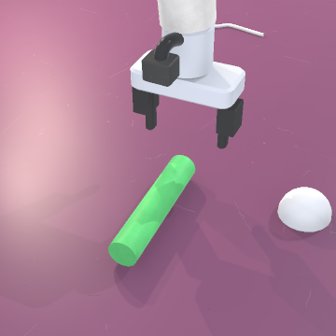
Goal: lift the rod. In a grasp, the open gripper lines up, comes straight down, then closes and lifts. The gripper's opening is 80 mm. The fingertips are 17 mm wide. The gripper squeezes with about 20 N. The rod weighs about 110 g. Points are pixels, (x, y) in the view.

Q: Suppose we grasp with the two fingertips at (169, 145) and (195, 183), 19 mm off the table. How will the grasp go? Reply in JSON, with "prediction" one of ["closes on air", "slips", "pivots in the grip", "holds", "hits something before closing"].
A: {"prediction": "slips"}
